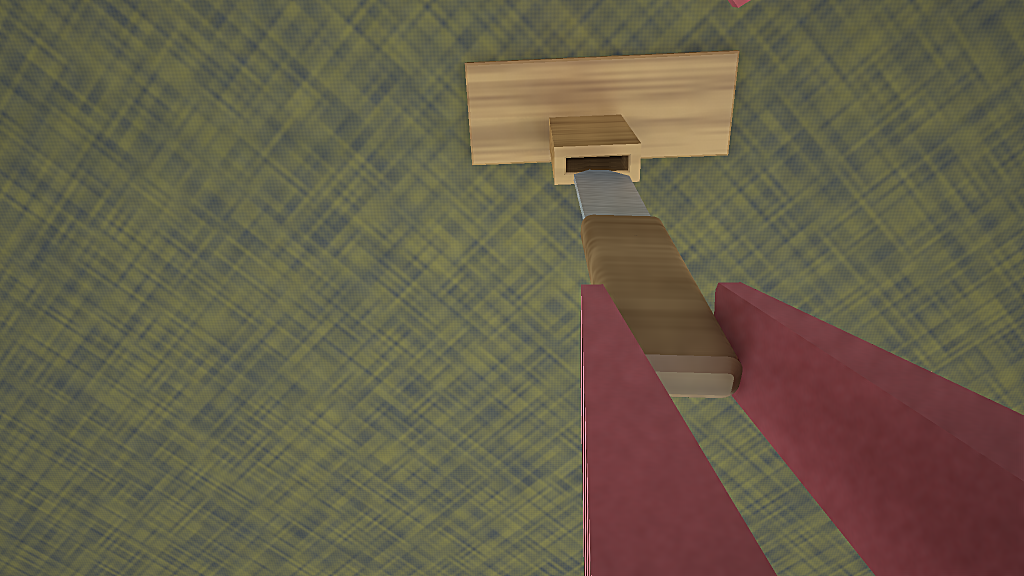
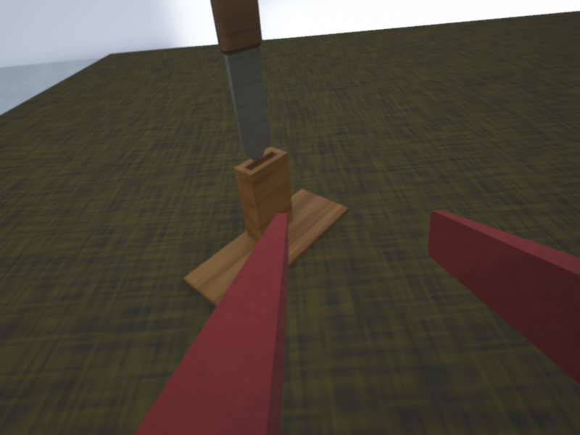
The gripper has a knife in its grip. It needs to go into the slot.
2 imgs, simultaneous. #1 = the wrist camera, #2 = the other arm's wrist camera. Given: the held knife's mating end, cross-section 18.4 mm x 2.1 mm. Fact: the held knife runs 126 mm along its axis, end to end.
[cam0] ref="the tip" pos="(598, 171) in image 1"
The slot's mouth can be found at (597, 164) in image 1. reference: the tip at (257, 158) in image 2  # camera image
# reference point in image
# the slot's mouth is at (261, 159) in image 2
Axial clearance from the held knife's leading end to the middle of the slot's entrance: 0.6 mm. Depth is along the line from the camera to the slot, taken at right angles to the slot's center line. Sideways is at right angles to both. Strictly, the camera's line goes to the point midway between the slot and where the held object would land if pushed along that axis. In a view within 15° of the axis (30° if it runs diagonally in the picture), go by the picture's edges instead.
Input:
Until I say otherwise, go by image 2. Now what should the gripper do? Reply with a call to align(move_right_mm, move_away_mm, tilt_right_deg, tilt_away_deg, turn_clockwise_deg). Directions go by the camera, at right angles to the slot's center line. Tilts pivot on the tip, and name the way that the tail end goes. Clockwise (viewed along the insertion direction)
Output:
align(1.9, -1.4, 0, 0, -4)
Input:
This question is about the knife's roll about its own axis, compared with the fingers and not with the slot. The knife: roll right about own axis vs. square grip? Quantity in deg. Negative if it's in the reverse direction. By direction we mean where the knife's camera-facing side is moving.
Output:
-3
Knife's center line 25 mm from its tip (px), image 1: (607, 193)
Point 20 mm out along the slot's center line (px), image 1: (603, 181)
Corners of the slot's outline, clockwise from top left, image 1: (566, 158), (628, 155), (628, 170), (566, 173)
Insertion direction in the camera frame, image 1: [0.02, -0.44, 0.90]
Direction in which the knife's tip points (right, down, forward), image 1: [0.02, -0.44, 0.90]
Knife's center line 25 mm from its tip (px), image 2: (251, 114)
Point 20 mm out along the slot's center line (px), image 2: (256, 125)
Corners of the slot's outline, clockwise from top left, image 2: (244, 166), (271, 151), (277, 153), (251, 169)
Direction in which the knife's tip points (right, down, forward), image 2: [0.07, 0.78, 0.63]
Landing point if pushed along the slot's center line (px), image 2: (258, 159)
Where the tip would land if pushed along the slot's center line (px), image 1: (598, 171)
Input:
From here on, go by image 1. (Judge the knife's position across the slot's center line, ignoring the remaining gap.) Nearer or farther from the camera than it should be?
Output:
farther
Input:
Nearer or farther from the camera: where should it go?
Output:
nearer
